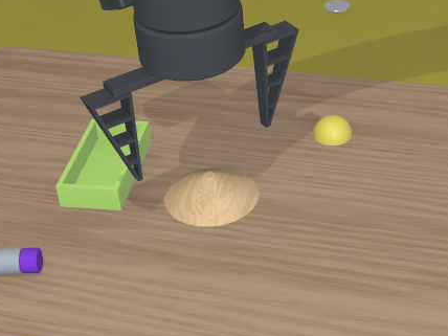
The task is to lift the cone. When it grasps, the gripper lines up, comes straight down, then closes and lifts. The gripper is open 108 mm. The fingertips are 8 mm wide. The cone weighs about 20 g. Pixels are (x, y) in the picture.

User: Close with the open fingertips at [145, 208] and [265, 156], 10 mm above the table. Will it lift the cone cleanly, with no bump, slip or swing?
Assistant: No.
